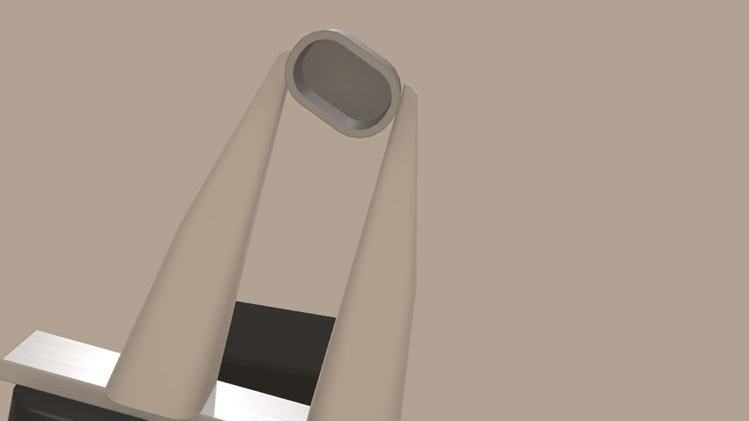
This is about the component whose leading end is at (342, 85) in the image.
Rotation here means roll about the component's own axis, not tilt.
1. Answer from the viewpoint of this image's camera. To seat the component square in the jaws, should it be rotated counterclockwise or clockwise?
counterclockwise

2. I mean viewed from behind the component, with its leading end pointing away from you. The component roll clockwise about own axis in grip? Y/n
no

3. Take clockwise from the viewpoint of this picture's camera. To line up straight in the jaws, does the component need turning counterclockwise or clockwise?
counterclockwise
